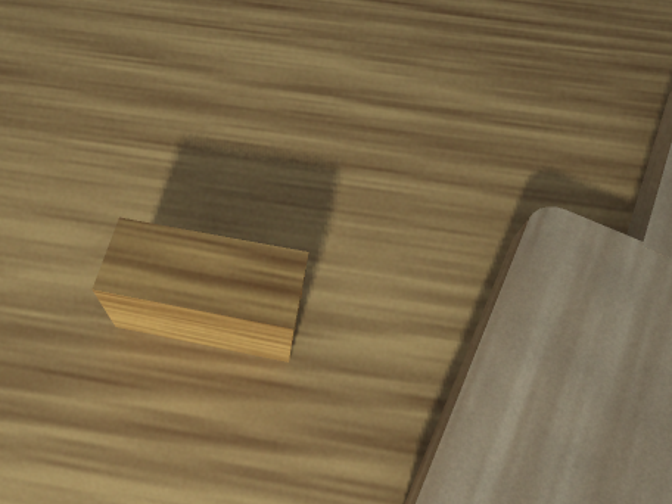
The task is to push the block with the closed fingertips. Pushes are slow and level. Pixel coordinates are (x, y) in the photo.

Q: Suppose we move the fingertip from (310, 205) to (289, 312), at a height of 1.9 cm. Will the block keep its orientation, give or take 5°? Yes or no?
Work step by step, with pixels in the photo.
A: In the photo, it goes mostly down.
The center of mass is at (206, 291). Projected to the push's height, it's at (205, 285).
The push's line passes right of the center of mass.
Pushing down, right of the center of mass, turns it clockwise.
Answer: No
